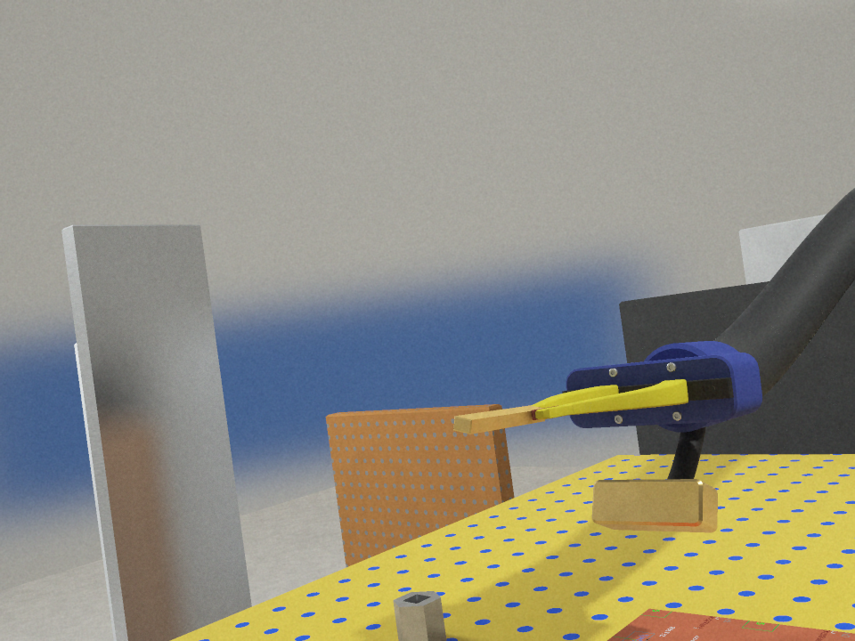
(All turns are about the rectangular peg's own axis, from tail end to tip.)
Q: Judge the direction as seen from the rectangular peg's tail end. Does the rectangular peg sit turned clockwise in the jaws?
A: No
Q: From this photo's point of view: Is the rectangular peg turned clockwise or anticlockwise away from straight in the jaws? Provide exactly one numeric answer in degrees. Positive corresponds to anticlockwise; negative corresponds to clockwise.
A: -14
